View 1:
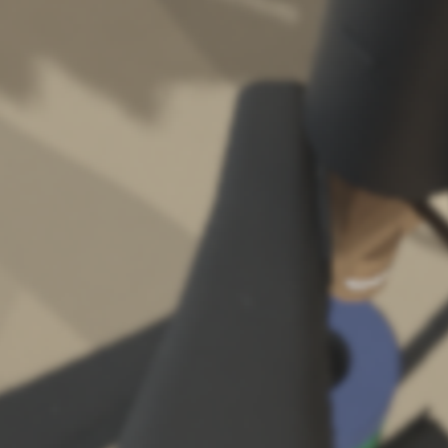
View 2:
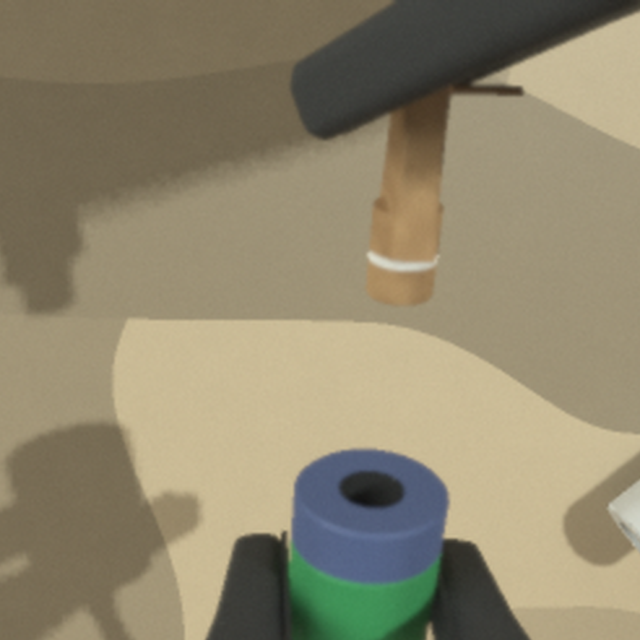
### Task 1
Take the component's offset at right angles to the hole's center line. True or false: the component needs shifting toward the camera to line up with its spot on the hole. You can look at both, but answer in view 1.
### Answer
True

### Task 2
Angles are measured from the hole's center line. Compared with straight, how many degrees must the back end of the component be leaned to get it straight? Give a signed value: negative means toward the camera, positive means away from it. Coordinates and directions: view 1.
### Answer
-3.2°

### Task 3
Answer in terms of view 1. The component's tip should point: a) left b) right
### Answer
b

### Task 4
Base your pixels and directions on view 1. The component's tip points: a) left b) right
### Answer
a

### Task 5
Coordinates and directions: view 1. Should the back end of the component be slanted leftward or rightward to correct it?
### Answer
It should be slanted leftward.

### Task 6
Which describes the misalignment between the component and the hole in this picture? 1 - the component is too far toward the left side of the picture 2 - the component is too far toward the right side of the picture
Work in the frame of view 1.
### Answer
2

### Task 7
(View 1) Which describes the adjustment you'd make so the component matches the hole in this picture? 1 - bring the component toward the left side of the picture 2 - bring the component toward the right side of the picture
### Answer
1
